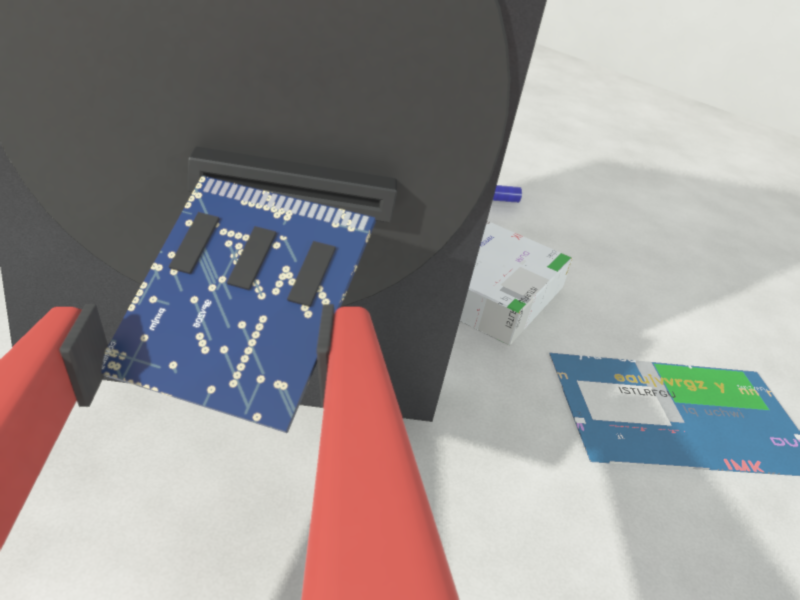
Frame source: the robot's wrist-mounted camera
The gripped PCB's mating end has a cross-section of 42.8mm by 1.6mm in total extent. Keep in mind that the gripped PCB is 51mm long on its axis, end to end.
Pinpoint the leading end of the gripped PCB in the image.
(287, 197)

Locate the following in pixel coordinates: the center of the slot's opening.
(292, 191)

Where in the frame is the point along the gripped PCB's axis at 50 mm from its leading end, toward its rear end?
(190, 397)

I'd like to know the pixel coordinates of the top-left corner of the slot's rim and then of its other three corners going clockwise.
(202, 173), (380, 201), (379, 209), (202, 181)

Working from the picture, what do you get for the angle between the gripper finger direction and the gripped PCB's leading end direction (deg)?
33 deg

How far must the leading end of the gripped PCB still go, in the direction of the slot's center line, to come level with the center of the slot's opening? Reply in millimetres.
12.5 mm

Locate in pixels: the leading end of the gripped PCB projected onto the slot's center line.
(286, 215)

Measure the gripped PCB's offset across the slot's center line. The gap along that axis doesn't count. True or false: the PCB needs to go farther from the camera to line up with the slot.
True

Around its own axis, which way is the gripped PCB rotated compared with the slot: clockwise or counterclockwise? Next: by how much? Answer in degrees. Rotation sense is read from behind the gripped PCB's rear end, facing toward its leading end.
counterclockwise, 10 deg

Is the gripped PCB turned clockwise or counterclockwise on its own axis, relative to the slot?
counterclockwise

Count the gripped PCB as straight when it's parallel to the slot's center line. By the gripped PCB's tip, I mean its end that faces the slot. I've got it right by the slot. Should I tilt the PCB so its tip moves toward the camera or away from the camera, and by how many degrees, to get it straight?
Tip away from the camera, 34°

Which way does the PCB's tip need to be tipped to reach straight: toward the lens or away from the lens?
Away from the lens, by 34°.

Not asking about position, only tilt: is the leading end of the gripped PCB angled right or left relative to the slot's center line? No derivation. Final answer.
right
